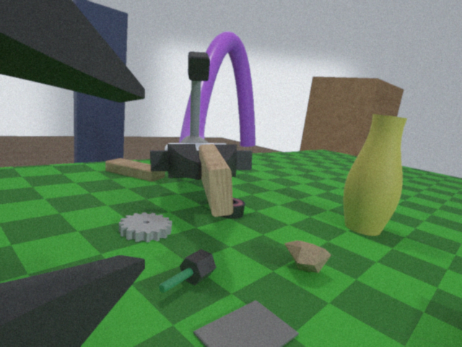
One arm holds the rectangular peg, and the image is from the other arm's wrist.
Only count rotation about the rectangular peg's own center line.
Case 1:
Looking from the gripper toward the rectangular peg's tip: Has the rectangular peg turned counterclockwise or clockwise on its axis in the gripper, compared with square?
Clockwise

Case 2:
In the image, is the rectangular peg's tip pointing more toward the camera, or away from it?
Toward
